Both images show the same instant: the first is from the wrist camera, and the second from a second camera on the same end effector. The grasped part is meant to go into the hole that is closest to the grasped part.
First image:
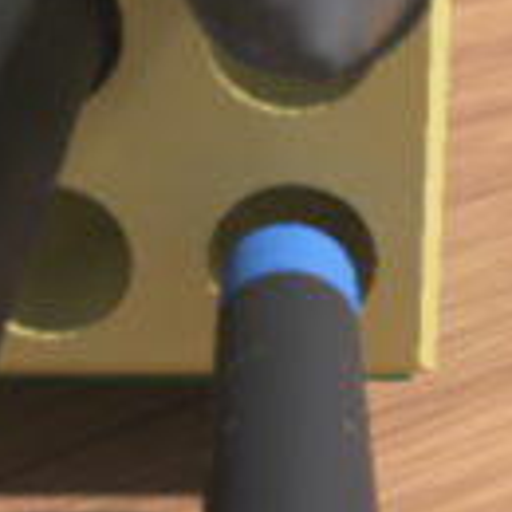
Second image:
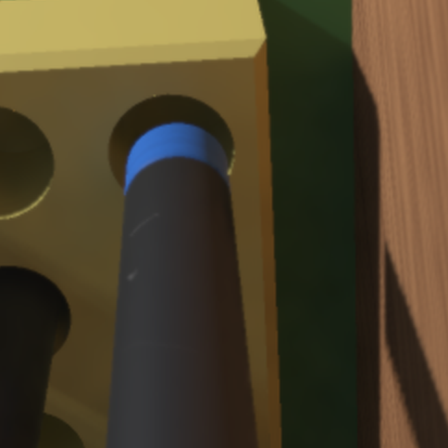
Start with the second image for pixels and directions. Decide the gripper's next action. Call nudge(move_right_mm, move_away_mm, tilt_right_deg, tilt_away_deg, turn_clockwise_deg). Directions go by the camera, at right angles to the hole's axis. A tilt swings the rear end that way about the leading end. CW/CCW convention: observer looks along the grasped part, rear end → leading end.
nudge(-0.8, -0.5, 0, 0, 0)
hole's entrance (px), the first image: (291, 262)
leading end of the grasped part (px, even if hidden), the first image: (286, 283)
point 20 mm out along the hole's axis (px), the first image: (294, 358)
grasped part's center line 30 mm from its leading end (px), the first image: (289, 446)
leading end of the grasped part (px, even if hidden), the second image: (177, 166)
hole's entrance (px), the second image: (171, 152)
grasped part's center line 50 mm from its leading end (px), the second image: (181, 402)
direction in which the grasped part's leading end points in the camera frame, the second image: [0.00, -0.33, 0.94]
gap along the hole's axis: 3.2 mm
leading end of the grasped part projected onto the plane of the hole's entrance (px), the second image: (177, 156)
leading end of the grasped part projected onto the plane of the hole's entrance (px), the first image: (286, 269)
